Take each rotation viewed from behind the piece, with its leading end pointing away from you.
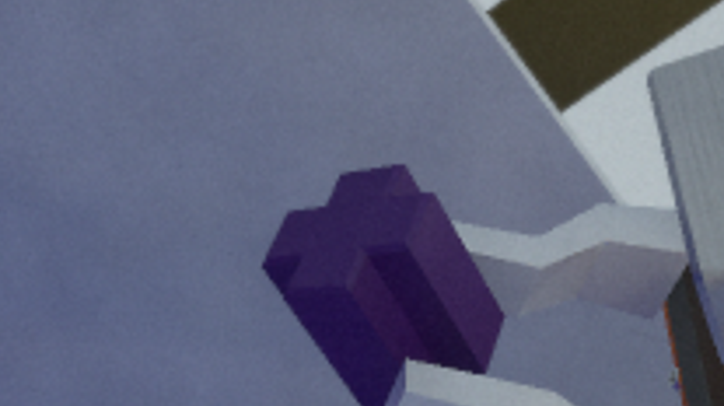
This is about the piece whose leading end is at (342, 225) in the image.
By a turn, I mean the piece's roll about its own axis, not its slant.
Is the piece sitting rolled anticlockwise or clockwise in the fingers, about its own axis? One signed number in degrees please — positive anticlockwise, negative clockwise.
+18
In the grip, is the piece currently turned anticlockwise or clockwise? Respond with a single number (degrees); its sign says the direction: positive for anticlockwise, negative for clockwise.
+18
